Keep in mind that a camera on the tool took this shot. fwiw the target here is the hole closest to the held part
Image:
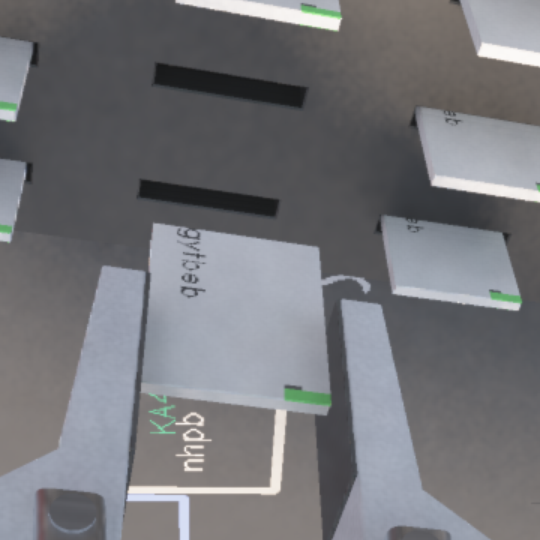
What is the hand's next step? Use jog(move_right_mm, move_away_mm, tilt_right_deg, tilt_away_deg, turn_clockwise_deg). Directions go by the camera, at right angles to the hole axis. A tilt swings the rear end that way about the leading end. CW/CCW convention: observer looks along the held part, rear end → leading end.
jog(-0.5, 0.4, 1, 0, 0)
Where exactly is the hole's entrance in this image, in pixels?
(230, 87)
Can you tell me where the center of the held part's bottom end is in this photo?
(235, 240)
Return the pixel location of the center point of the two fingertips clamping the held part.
(235, 326)
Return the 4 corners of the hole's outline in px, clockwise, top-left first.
(156, 63), (307, 88), (302, 109), (153, 85)
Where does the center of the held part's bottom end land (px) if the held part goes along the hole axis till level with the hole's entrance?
(233, 85)
